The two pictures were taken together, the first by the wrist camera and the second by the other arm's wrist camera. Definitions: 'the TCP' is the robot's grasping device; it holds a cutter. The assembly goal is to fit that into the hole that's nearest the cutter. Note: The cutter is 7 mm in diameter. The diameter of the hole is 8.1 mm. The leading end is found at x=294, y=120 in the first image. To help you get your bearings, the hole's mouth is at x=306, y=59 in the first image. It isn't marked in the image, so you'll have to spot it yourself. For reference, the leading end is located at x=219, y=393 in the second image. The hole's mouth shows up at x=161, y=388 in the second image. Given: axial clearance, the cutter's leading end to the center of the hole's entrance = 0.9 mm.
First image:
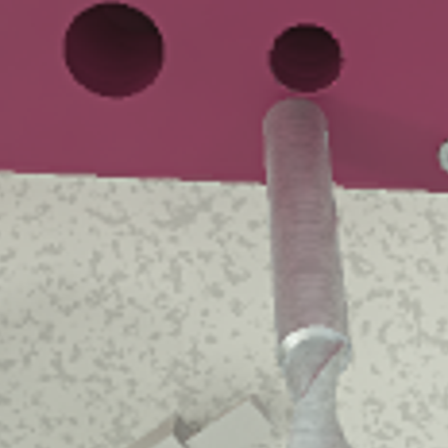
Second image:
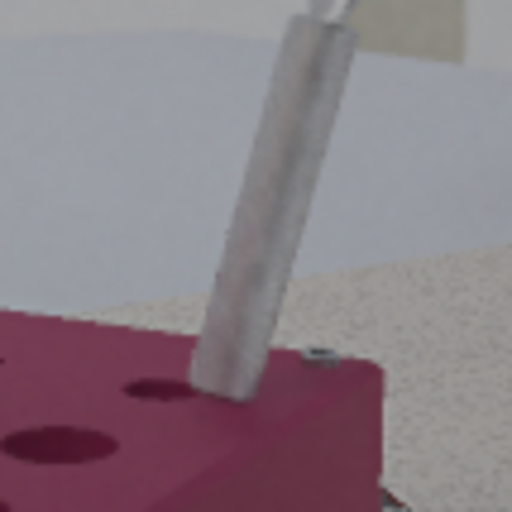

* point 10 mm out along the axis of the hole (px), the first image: x=300, y=92
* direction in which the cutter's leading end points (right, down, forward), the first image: [-0.11, -0.49, 0.86]
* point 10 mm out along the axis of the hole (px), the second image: x=162, y=294
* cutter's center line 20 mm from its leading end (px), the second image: x=273, y=203
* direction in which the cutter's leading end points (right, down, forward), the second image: [-0.24, 0.95, 0.18]
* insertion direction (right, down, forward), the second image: [0.01, 0.99, 0.17]
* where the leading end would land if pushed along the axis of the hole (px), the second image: x=219, y=401
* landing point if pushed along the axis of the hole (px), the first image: x=294, y=117

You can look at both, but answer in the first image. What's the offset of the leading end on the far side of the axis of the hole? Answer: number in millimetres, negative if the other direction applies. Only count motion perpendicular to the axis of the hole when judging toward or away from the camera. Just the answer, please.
7

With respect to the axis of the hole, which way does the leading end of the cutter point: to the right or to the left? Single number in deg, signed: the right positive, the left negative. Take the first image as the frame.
-9

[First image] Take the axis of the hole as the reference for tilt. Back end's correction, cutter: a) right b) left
b

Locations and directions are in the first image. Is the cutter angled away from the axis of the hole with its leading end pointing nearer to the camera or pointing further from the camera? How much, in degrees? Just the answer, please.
12° nearer

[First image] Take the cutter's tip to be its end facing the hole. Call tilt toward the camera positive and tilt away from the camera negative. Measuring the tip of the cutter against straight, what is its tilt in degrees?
+12°

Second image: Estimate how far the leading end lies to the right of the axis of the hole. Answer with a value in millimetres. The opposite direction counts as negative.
6

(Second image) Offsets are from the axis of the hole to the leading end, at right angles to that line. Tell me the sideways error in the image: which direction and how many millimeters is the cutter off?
Right, 6 mm
